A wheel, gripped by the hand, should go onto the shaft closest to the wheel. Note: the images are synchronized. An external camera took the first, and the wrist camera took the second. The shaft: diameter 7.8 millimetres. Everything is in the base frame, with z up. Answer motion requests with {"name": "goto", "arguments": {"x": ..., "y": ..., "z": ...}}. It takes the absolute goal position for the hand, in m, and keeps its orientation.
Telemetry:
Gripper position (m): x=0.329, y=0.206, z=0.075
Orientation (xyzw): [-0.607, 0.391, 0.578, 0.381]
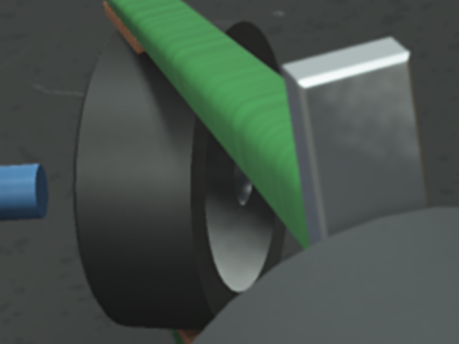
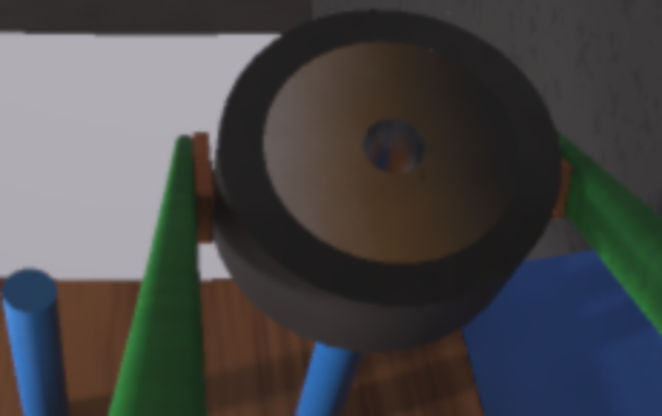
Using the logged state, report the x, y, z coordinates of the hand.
x=0.329, y=0.206, z=0.075
